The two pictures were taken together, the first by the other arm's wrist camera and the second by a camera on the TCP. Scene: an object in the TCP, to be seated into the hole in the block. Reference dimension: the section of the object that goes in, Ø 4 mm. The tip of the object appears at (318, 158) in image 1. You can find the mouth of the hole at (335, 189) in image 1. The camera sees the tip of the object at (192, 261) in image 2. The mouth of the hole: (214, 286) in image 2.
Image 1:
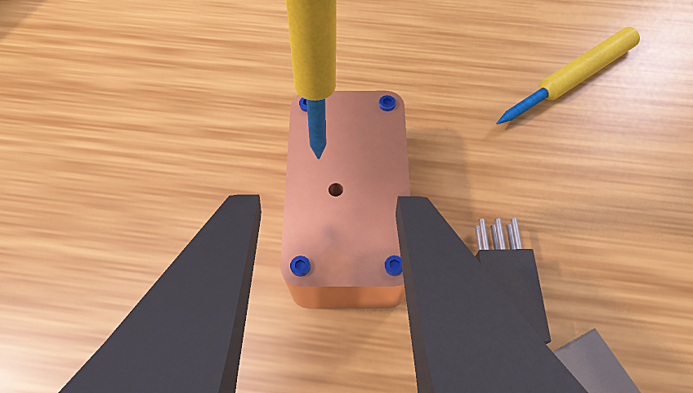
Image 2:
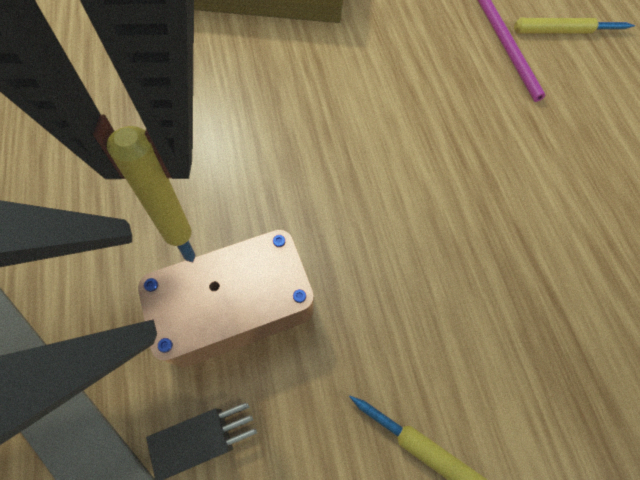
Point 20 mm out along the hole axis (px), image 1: (333, 153)
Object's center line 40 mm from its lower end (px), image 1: (312, 28)
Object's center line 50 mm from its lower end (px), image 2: (155, 193)
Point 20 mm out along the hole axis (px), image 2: (201, 269)
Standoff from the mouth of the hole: 21 mm
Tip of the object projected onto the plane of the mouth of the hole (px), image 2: (207, 280)
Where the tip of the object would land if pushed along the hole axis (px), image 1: (323, 196)

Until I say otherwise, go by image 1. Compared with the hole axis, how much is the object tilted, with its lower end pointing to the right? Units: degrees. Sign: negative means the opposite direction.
-3

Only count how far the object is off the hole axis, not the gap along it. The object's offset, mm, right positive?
-4 mm

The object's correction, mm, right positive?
4 mm

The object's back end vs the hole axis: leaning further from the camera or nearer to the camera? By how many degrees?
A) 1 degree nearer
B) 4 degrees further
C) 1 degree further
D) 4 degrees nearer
B

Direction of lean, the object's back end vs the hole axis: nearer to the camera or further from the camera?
Further

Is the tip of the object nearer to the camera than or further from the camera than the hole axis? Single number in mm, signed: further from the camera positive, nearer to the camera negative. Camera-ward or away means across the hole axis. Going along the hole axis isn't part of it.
-2

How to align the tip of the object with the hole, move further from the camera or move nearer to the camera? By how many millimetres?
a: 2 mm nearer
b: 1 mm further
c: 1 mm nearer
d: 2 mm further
d
